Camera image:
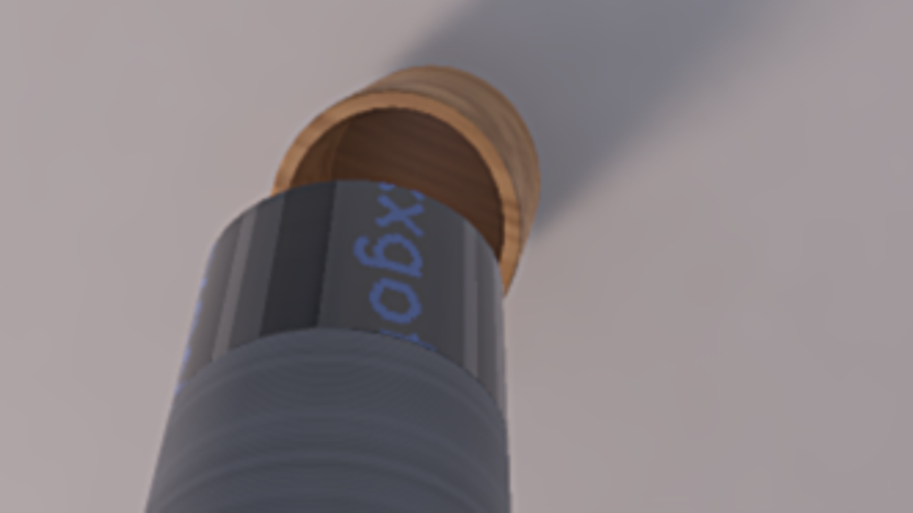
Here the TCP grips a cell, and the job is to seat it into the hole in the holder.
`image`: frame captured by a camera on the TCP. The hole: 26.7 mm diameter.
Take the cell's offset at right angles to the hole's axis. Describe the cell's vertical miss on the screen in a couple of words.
Too far up
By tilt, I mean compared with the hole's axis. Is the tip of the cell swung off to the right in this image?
No.
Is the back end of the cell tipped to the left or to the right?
right
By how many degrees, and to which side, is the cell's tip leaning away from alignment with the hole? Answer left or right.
7 degrees, left
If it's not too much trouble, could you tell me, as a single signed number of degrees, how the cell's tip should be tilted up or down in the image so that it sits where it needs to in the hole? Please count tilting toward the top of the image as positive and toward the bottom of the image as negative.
-34°
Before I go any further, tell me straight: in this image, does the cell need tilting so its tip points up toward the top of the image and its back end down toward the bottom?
No
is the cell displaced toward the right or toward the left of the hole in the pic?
toward the right
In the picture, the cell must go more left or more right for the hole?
More left
